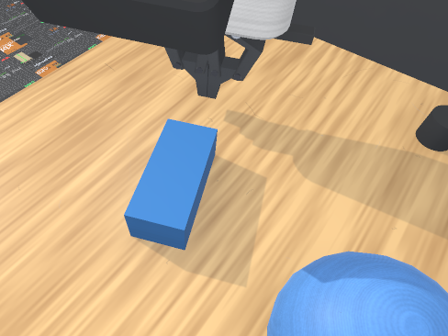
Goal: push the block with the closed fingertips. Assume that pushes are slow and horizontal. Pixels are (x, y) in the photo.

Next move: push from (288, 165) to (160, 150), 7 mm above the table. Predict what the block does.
It slides, and turns counterclockwise by about 60° (seen from above).

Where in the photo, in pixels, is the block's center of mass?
(175, 180)

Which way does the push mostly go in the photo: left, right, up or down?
left
